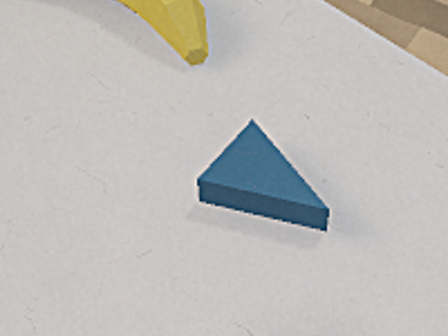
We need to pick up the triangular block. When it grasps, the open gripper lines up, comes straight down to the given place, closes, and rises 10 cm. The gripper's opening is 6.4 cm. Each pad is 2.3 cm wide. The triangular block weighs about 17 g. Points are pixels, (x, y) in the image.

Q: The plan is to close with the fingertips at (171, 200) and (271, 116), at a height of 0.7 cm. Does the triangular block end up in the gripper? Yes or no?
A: Yes
